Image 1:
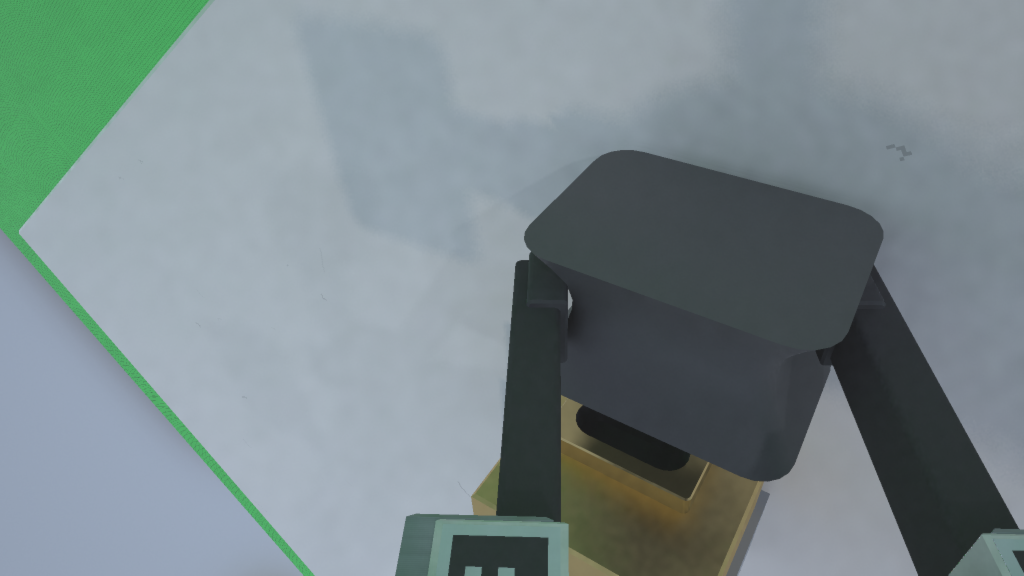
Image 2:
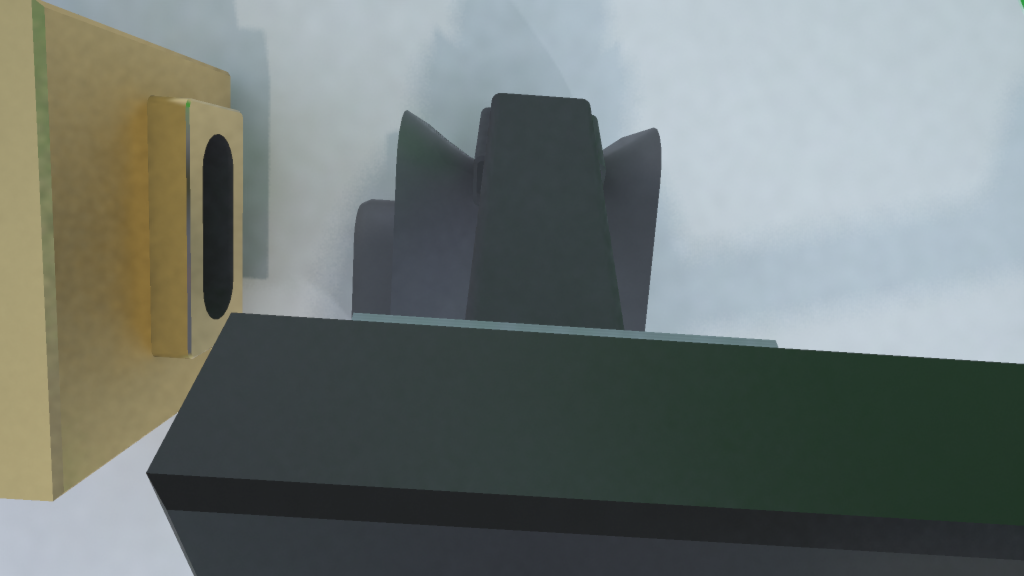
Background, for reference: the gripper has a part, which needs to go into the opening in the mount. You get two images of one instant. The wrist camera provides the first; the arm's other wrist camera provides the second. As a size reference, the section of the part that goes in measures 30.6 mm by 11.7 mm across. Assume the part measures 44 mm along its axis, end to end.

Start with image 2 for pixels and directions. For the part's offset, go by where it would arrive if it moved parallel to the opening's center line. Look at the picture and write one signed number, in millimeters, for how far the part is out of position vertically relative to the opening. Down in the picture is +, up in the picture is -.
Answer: +8.6 mm

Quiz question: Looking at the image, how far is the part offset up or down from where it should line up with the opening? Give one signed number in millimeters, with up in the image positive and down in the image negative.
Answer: -8.6 mm

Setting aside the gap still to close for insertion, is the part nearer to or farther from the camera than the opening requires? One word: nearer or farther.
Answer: farther

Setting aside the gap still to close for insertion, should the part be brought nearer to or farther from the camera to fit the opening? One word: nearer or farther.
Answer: nearer

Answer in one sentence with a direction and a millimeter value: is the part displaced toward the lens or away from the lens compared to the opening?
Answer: It is displaced 1.2 mm away from the lens.
